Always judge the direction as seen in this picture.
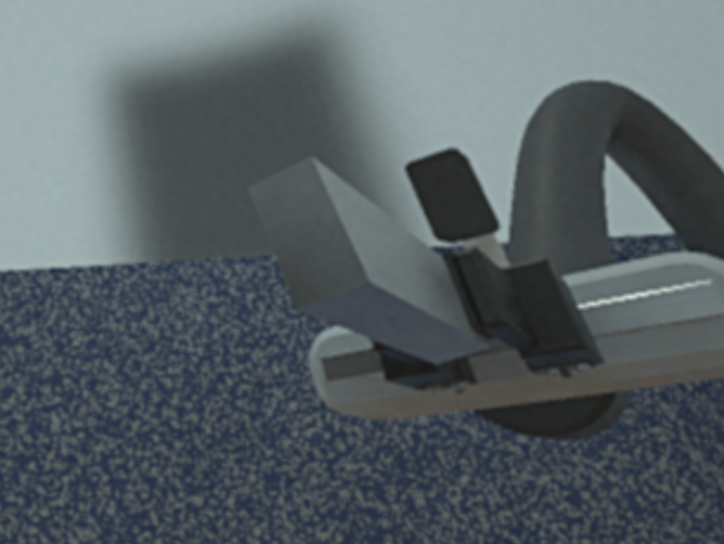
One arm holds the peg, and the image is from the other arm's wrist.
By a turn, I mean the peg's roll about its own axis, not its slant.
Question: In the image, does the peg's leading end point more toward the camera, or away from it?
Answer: Toward

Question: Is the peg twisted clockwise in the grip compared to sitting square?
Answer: No
